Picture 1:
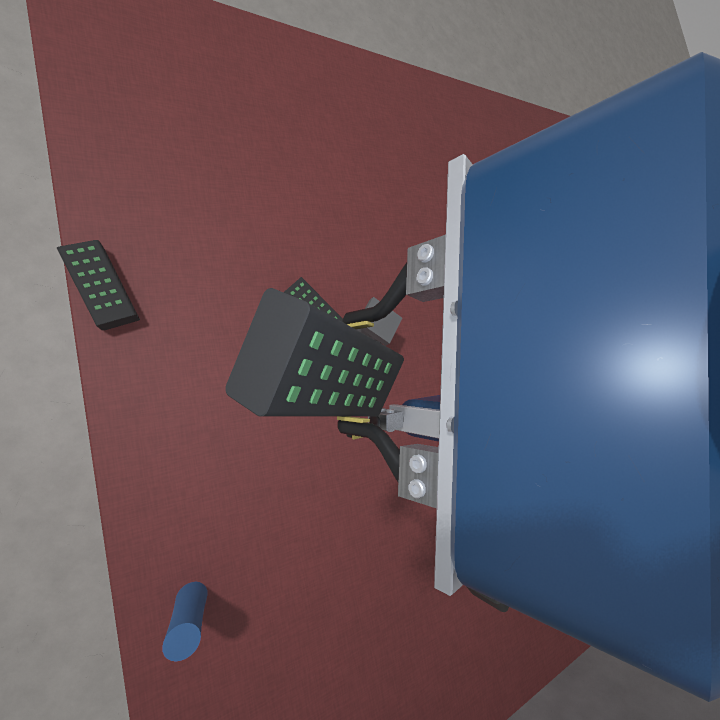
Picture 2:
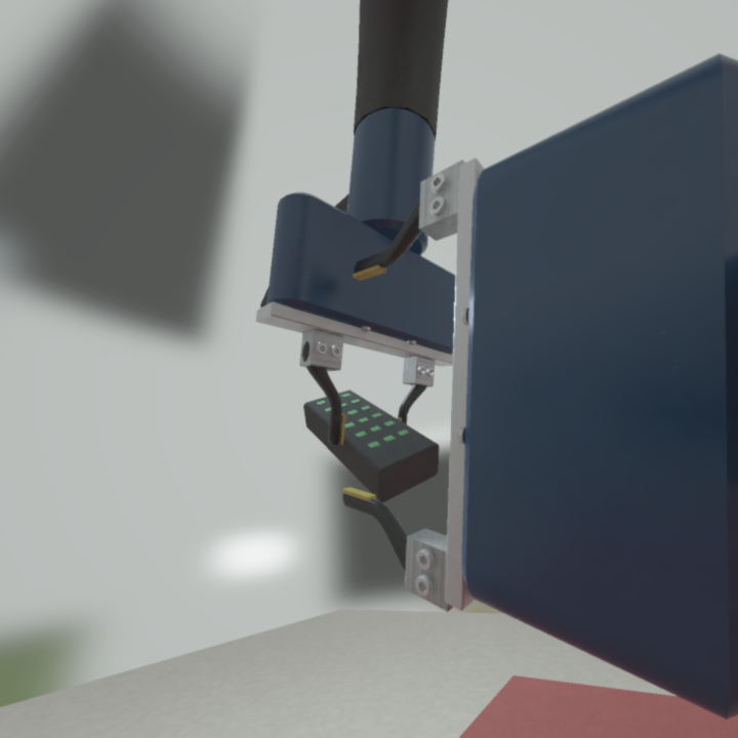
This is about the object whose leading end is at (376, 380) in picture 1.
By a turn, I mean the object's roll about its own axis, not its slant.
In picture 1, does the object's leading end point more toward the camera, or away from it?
Away
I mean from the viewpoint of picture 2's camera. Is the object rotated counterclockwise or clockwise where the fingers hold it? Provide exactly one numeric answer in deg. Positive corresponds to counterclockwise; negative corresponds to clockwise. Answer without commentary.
23
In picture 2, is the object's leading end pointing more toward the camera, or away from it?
Toward
